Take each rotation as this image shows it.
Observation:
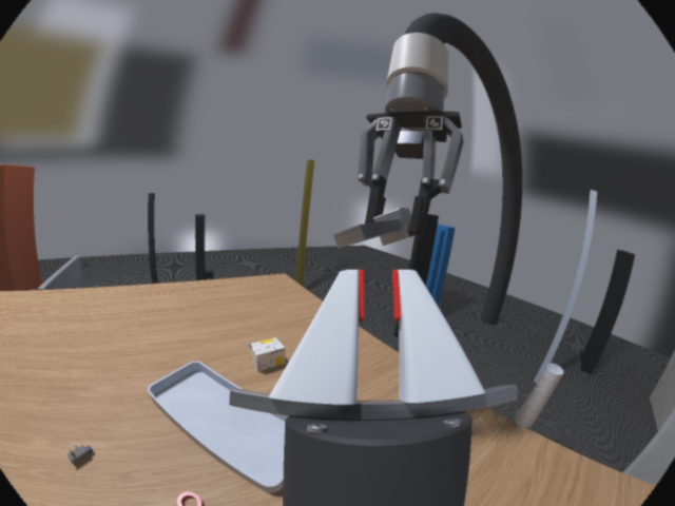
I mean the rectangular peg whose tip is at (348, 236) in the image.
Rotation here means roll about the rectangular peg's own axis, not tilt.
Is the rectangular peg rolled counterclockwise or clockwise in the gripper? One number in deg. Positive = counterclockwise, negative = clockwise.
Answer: 26.7
